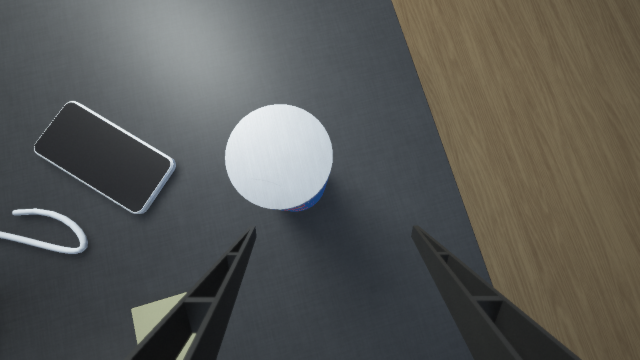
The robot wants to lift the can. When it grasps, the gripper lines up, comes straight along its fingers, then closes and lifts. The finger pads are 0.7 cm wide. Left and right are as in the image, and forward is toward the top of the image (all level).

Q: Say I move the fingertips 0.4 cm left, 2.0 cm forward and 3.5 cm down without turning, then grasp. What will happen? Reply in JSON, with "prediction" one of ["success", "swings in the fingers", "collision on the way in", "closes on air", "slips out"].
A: {"prediction": "collision on the way in"}

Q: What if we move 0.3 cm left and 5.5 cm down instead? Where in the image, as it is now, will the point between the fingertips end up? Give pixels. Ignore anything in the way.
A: (325, 226)

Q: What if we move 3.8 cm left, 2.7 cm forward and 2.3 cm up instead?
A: (259, 179)

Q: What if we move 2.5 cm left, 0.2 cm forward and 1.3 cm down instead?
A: (293, 226)

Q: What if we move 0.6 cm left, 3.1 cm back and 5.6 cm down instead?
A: (321, 267)

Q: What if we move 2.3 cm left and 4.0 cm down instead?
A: (298, 227)

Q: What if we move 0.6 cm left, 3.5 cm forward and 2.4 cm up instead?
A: (325, 161)

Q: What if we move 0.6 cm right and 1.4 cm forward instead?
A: (344, 205)

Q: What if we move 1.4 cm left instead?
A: (310, 231)
